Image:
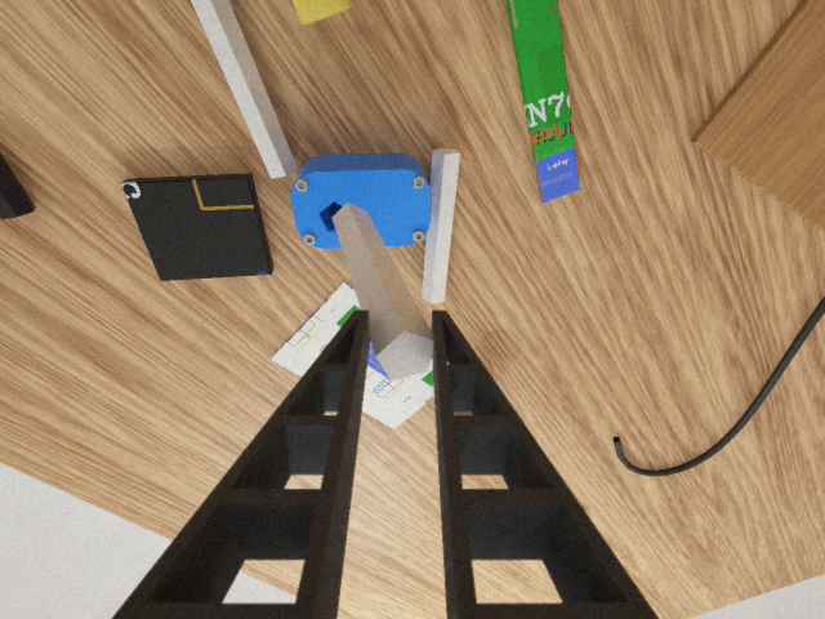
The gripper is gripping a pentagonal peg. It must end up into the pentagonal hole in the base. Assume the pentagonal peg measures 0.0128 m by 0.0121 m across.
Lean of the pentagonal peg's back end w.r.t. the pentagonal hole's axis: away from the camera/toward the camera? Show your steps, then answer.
Leading end at (350,220)
50 mm back along its center line: (378,286)
If it were straight, that would be at (342,290)
The difference has a component of 8.5 px toward the camera
At about 3.29 px/mm, that's 8.5 / 3.29 = 2.6 mm
Its back end leans asin(2.6 / 50) = 3° that way, so its leading end points away from the camera
So: Toward
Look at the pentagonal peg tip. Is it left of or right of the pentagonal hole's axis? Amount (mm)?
5.7 mm right
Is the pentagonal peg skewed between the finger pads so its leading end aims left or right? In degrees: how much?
15° left
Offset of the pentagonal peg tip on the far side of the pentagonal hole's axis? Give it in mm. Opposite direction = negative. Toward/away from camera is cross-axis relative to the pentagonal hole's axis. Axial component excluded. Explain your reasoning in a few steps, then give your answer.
Leading end at (350,220), pentagonal hole at (336,218)
Gap along the axis ≈ 29.9 mm
Pushed straight in, it lands at (353,193)
Its miss has a component of 27.2 px toward the camera
Scale that way ≈ 2.23 px/mm
Offset = 27.2 / 2.23 = 12.2 mm
So: -12.2
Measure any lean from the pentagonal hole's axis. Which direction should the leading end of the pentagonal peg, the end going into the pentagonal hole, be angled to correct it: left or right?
right
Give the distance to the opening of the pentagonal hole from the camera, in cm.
18.6 cm
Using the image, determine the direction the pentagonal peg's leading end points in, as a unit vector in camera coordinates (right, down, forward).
[-0.27, -0.52, 0.81]
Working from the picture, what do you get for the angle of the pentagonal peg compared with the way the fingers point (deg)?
15
